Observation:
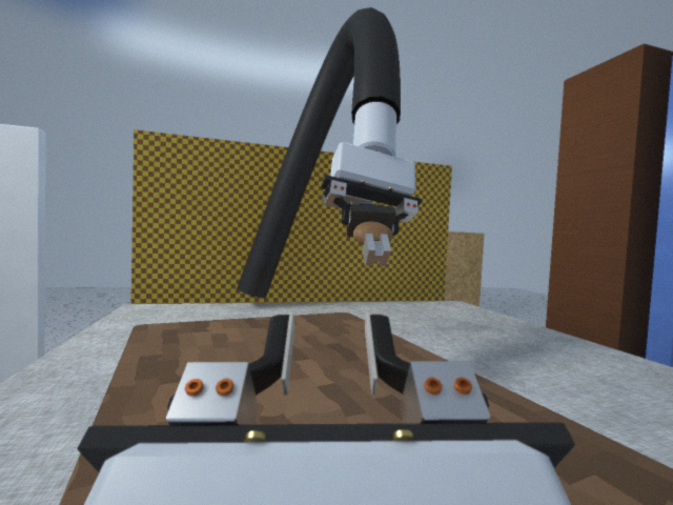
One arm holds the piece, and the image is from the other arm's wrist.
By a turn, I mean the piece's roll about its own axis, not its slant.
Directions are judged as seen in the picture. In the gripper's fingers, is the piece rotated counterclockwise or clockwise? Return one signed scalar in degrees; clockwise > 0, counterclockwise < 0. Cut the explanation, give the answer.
-11
